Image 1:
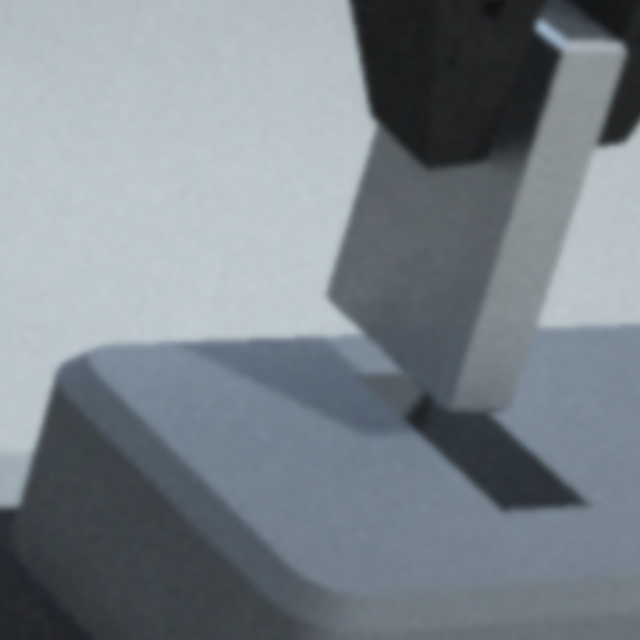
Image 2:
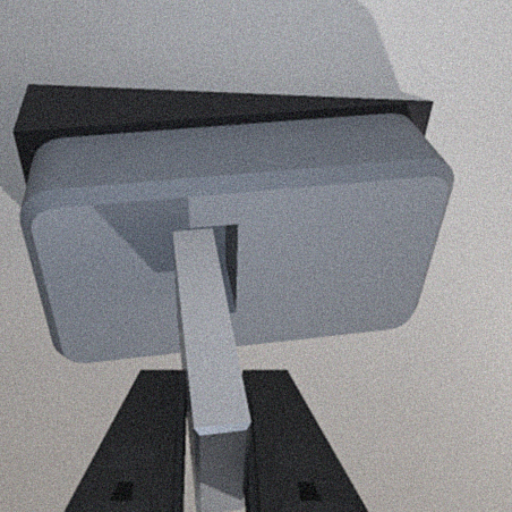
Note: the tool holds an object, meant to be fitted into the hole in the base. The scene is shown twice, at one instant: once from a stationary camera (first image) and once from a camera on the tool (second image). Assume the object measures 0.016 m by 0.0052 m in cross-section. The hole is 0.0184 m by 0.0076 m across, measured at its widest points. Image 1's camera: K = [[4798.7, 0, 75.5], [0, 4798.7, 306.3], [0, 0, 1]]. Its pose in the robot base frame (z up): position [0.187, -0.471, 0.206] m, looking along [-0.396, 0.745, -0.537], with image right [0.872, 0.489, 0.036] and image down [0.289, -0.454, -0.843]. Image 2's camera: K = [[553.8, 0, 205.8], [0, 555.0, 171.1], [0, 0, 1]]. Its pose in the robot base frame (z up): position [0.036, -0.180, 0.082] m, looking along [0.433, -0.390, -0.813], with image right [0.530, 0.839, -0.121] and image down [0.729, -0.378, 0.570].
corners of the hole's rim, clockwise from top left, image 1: (355,374), (442,370), (591,505), (502,511)
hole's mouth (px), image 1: (471,439)
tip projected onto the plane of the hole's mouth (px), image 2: (190,252)
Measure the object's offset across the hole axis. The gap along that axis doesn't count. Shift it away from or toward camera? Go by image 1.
Toward
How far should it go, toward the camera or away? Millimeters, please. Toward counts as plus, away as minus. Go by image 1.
+1.4 mm
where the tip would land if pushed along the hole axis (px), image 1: (398,407)
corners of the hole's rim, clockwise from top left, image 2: (184,228), (238,223), (236,312), (188,317)
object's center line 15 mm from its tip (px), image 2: (206,364)
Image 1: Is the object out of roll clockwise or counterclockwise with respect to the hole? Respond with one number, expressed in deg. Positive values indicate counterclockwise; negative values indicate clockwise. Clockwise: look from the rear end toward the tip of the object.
-1
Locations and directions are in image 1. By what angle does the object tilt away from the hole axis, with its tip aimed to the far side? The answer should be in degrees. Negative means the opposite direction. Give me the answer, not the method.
0
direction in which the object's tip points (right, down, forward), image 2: [-0.12, -0.57, 0.82]
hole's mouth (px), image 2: (212,273)
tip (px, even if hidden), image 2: (193,271)
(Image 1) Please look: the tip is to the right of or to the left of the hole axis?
left
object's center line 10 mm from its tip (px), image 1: (454,228)
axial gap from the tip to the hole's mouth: 3.9 mm
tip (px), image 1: (414,357)
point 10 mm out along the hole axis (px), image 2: (221,327)
